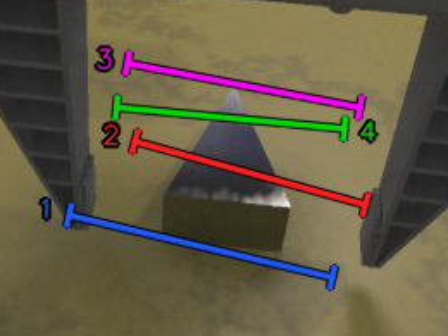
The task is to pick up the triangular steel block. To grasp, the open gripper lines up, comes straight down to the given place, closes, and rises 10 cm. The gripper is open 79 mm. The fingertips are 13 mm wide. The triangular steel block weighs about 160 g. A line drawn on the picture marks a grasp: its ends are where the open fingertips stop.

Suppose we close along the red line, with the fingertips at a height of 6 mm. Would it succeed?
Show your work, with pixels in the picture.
Open fingertips: (135, 141) and (365, 204)
Way in: clear.
The fingers overlap it by 14 mm from their tips.
Width at the pads: 21 mm
Once gripped, the pads press on it about 20° from head-on.
Weight: about 160 g
Center of mass: (226, 180), 11 mm horizontally from the middle of where it's gripped
The pads can hold that.
Answer: Yes.
